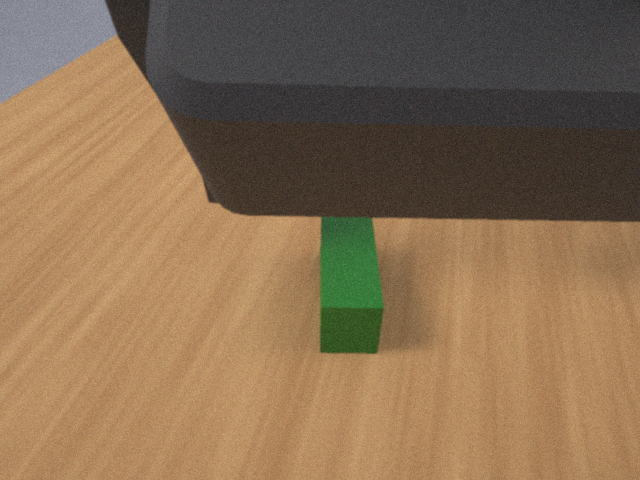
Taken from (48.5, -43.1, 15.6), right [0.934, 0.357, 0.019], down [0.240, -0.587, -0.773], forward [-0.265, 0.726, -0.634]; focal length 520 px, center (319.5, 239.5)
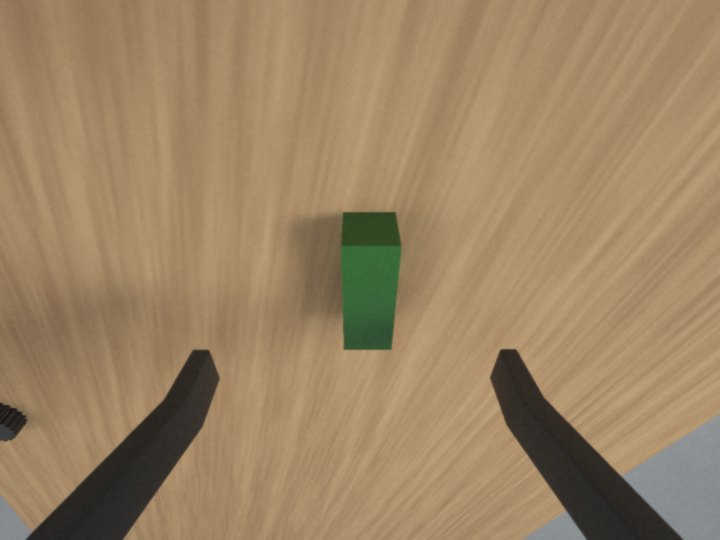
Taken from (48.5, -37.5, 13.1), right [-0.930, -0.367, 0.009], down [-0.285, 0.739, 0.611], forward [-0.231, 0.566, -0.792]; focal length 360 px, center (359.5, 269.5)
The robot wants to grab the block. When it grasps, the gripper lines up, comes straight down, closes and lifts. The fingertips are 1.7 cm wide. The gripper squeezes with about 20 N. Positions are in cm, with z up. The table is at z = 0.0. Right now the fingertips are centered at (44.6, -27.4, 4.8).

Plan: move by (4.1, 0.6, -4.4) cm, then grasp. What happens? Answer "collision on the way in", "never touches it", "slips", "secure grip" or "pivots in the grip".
collision on the way in

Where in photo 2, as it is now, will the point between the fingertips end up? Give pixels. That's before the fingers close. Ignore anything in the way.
(264, 271)

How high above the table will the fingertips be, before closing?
0.4 cm

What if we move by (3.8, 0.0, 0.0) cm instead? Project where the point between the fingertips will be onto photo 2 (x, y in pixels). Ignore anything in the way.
(251, 339)

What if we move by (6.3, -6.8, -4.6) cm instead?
(246, 76)

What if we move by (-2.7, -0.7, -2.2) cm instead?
(421, 325)
